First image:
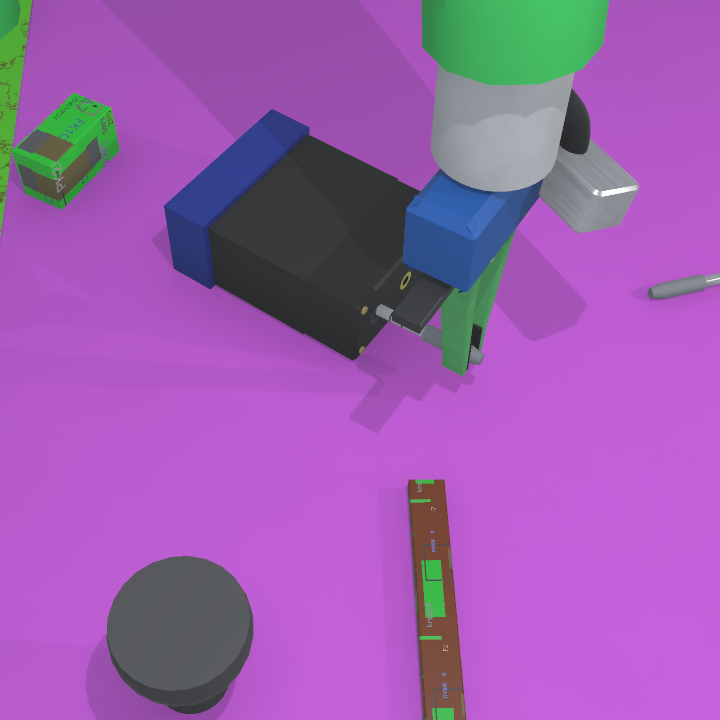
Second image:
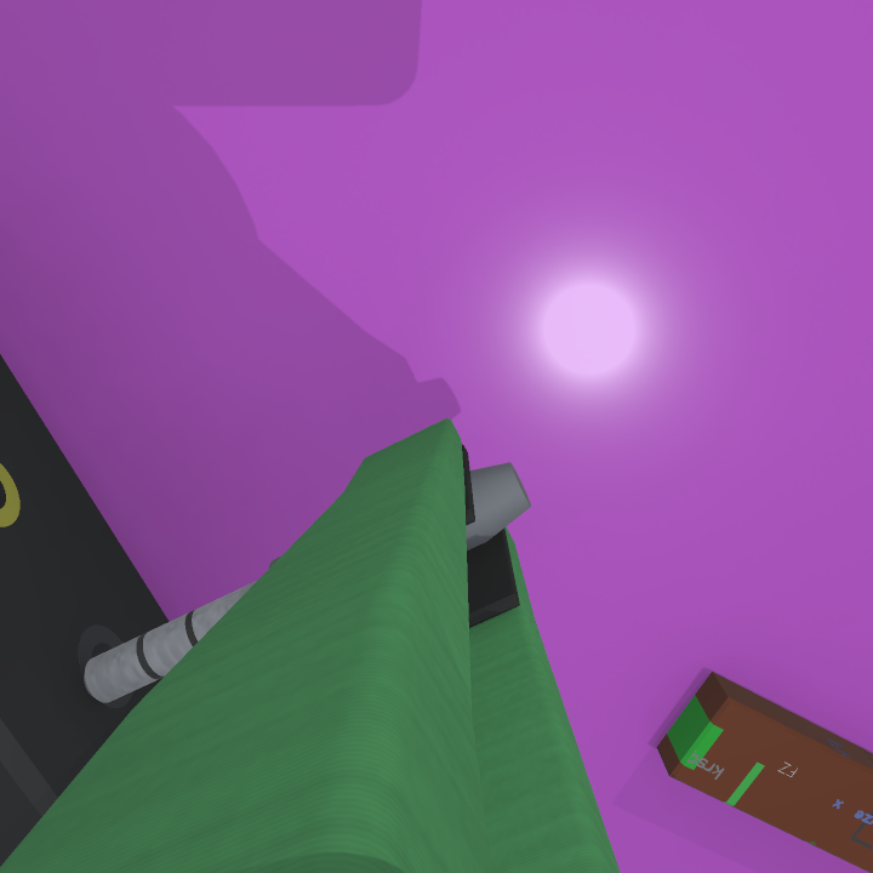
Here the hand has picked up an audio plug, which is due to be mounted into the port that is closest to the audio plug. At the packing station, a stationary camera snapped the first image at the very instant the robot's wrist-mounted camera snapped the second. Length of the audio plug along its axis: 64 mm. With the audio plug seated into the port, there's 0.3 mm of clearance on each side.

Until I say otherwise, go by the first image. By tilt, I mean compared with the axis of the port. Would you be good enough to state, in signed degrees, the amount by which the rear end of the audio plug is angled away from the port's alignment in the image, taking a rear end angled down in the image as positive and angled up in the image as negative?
-2°

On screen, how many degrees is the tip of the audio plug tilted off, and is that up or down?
2°, down

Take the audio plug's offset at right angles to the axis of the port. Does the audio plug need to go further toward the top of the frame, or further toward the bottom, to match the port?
Further toward the bottom

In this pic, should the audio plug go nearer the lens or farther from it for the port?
Farther
